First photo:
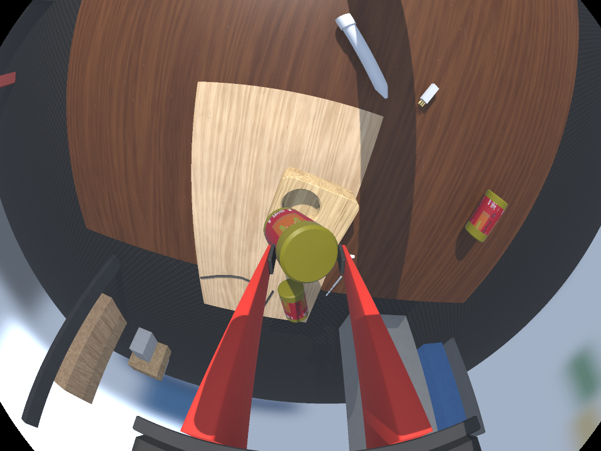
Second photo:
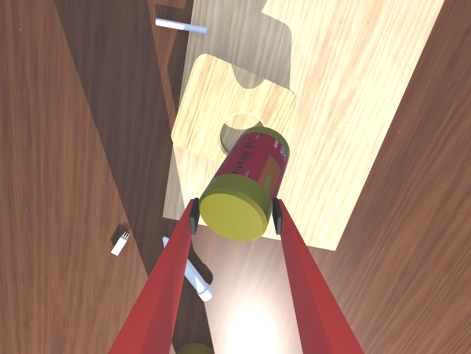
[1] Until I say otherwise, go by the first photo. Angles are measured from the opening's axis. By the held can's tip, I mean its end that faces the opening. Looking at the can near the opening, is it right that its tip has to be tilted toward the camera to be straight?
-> Yes
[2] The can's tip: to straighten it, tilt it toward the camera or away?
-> Toward, by 21°.
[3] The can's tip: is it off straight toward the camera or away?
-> Away, by 21°.
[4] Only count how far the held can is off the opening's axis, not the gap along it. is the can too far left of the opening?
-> yes
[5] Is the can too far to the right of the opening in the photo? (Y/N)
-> N
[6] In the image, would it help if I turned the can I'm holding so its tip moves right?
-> Yes
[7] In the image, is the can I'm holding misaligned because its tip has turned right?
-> No
